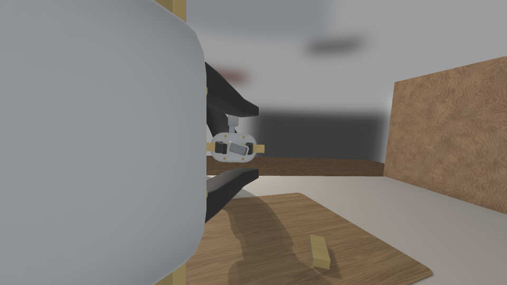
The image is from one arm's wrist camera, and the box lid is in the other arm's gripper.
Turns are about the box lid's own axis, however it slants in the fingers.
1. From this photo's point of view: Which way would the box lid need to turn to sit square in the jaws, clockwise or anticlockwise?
Anticlockwise

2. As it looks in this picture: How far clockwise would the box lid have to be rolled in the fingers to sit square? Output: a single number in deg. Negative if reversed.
-15
